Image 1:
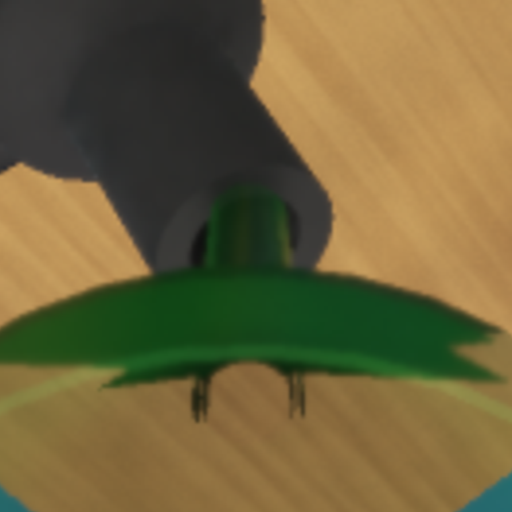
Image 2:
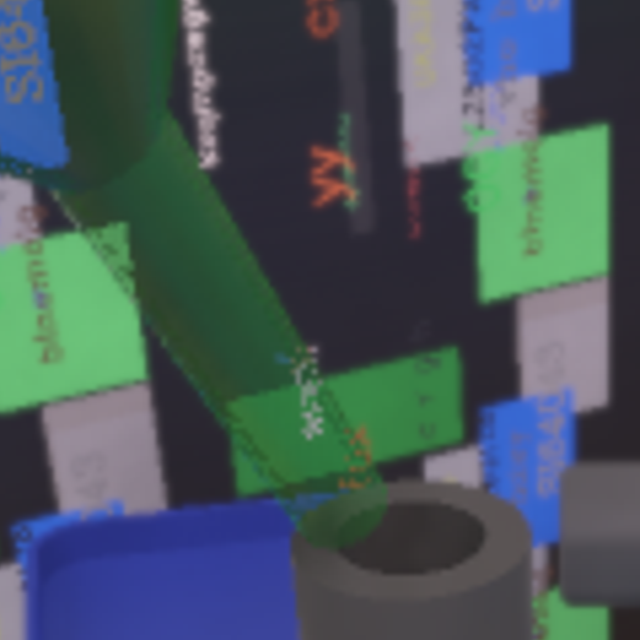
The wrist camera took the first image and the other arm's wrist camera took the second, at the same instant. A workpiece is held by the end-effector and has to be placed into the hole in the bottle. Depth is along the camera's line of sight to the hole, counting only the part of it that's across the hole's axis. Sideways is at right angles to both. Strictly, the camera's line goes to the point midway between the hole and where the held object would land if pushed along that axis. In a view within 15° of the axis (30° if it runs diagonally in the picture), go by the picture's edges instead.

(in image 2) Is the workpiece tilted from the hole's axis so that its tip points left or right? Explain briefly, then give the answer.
Tip at [344, 511]
30 mm back along its center line: [146, 207]
If it were straight, that would be at [309, 102]
The difference has a component of 166.3 px left
At about 15.41 px/mm, that's 166.3 / 15.41 = 10.8 mm
Its tail end leans asin(10.8 / 30) = 21° that way, so its tip points right
Final answer: Right
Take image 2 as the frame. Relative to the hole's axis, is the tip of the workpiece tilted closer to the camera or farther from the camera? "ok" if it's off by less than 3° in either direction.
Farther
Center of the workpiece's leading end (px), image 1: [248, 218]
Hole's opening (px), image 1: [245, 243]
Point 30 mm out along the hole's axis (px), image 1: [380, 451]
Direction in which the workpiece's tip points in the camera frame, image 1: [0.00, -0.44, 0.90]
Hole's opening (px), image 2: [410, 537]
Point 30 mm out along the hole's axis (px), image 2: [384, 134]
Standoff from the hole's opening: 2.0 mm
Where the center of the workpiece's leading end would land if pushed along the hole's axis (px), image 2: [346, 535]
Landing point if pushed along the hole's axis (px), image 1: [240, 205]
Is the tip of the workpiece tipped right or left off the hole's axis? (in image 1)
Right
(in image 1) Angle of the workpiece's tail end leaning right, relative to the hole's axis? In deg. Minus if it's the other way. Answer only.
-13
